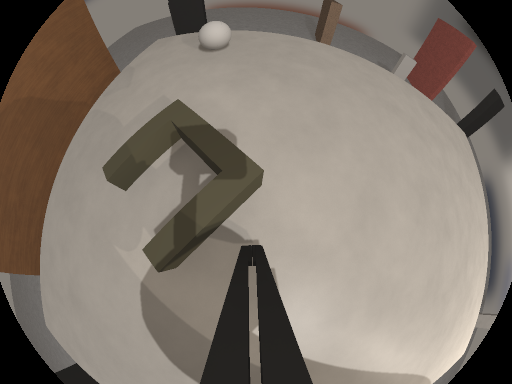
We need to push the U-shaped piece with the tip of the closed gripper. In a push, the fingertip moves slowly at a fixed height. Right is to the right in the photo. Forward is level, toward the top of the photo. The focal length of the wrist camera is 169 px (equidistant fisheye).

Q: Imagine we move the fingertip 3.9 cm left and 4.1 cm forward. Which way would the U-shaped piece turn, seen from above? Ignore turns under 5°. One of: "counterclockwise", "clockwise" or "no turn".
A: no turn

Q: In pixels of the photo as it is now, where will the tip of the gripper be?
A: [204, 193]

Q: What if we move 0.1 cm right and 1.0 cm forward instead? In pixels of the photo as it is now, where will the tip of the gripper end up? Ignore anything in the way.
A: [253, 234]

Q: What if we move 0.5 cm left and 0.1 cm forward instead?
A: [244, 246]
